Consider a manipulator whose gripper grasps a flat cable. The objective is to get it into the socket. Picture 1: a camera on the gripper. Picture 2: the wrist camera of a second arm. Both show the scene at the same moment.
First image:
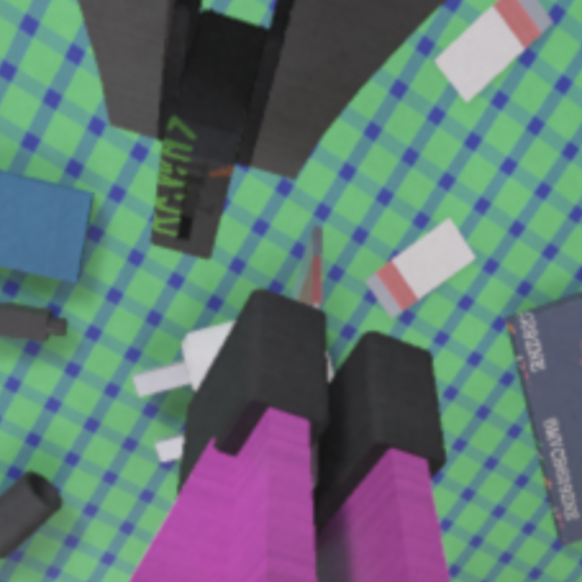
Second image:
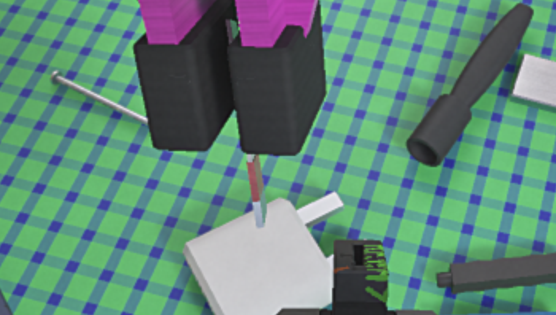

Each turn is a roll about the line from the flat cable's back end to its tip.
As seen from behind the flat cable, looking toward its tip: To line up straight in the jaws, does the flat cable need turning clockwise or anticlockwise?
clockwise

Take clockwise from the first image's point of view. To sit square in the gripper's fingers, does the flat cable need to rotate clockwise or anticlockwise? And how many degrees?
clockwise, 14.0 deg

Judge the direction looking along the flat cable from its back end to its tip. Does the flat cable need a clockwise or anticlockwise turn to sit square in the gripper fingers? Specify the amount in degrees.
clockwise, 14.0 deg
